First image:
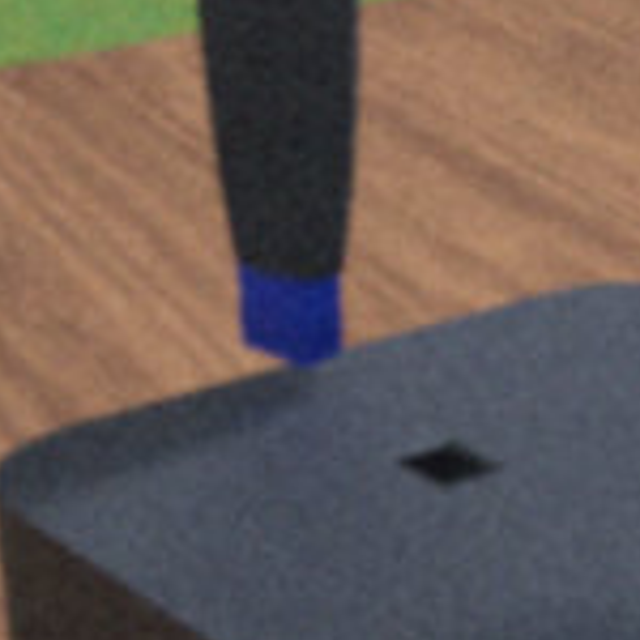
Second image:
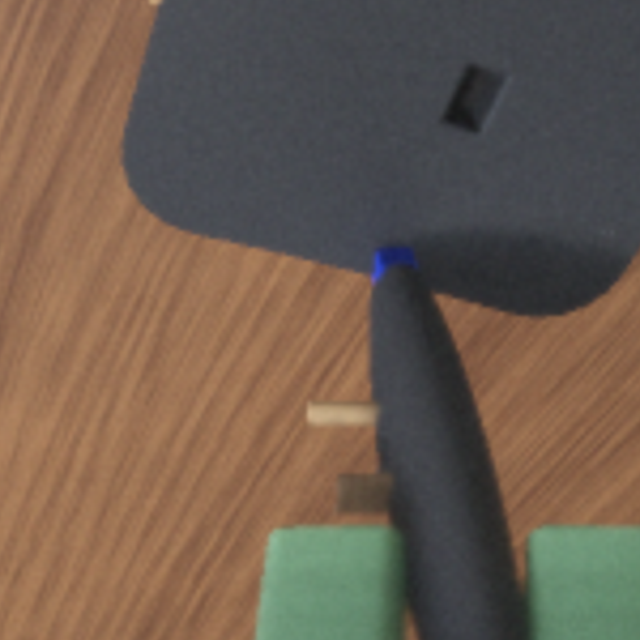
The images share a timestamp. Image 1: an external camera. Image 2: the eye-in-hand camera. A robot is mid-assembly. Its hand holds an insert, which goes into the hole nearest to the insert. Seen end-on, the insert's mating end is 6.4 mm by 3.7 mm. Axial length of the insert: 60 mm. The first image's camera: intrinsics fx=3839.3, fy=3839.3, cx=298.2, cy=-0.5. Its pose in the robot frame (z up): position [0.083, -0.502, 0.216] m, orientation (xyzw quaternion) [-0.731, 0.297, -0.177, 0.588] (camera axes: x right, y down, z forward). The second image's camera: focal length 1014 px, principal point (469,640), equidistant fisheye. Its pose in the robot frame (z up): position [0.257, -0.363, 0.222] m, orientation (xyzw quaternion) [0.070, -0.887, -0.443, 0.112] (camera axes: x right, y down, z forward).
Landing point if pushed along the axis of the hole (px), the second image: (389,263)
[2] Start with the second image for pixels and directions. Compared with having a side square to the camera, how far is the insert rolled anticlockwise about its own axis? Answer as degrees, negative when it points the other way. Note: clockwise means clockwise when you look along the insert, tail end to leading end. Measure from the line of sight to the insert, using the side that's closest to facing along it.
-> -17
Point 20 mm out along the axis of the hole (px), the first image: (418,165)
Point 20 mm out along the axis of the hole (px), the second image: (509,191)
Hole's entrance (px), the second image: (475,100)
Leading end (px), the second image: (391,272)
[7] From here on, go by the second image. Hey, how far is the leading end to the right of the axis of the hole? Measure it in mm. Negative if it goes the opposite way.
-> -13
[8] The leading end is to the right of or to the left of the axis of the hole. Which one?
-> Left
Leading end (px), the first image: (292,349)
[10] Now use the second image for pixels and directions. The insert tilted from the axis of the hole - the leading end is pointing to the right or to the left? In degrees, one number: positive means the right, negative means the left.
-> -2
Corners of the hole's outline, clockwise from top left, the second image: (469,65), (508,79), (480,135), (442,122)
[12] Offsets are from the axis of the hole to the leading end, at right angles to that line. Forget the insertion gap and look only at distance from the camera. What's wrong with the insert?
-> Too far from the camera.
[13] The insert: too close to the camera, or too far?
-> Too far
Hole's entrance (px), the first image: (444,461)
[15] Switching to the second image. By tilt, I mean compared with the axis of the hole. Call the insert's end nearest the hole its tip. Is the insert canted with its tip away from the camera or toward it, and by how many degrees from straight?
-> Tip away from the camera, 4°
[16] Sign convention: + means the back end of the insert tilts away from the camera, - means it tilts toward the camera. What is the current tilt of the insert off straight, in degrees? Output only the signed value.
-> -4
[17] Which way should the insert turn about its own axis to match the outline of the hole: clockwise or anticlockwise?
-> Clockwise
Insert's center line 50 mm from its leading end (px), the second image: (465,601)
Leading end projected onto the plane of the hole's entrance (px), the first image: (294,374)
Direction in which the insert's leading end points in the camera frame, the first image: [0.04, 0.95, 0.32]
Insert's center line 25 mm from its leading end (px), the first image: (277,7)
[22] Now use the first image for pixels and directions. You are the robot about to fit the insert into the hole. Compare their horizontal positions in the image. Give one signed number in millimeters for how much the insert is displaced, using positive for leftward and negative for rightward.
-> +9 mm
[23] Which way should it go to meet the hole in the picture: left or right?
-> Right
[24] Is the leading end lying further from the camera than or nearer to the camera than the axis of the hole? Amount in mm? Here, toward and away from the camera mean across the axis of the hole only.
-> Further, 19 mm
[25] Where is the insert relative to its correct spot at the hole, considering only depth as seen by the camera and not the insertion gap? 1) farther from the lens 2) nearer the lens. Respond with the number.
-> 1
